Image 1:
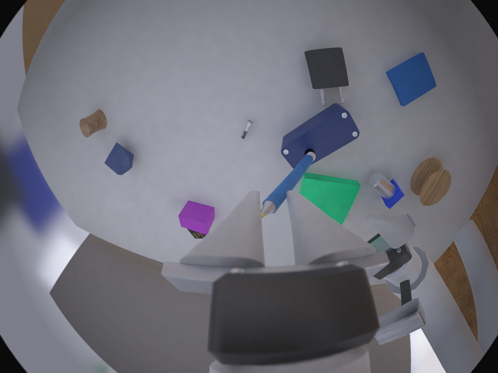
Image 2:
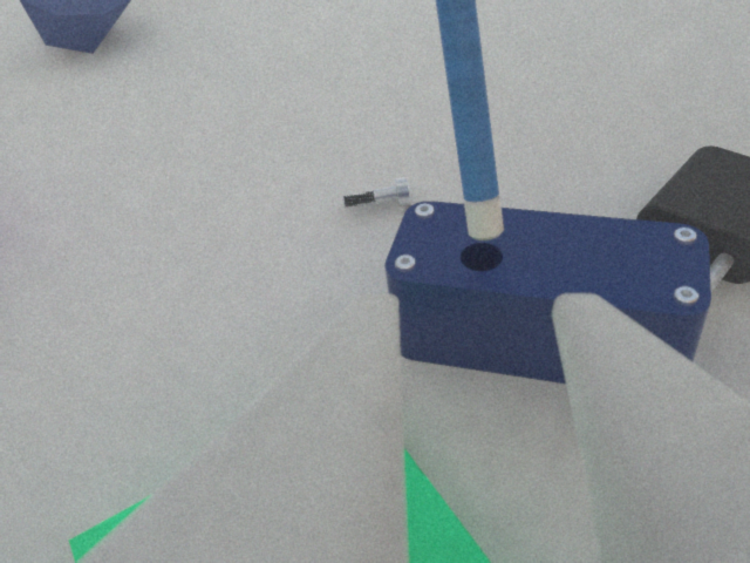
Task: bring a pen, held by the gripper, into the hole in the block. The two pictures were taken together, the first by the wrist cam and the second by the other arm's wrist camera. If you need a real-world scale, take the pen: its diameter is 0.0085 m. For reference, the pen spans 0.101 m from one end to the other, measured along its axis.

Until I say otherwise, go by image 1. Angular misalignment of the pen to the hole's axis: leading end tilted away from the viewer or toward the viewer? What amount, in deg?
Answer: away, 13°
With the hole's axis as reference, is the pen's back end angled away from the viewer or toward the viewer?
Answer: toward
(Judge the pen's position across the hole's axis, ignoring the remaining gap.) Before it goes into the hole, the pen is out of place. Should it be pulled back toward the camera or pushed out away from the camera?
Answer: Pushed out
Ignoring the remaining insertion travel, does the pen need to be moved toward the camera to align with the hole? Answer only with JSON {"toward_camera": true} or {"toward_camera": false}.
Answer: {"toward_camera": false}
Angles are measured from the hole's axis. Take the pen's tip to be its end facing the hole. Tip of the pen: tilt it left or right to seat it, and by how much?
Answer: Left by 16°
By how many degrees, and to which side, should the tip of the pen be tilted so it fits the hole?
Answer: 16° to the left
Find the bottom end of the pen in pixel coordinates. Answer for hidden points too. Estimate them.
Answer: (311, 156)
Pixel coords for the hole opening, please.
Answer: (309, 153)
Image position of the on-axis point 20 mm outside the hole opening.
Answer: (311, 163)
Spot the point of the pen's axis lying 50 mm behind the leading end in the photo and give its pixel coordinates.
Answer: (294, 176)
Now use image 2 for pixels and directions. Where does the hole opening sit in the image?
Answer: (481, 256)
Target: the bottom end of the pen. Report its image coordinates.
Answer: (486, 235)
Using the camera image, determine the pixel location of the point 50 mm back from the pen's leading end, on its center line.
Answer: (458, 21)
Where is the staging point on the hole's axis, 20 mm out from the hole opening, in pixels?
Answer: (480, 193)
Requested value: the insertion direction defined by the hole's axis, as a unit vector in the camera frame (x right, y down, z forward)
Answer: [0.11, 0.72, 0.69]
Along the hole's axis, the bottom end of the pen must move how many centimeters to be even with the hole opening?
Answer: 0.72 cm
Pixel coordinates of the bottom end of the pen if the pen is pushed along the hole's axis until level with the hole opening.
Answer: (486, 256)
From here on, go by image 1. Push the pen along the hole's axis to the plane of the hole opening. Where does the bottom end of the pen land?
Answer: (310, 152)
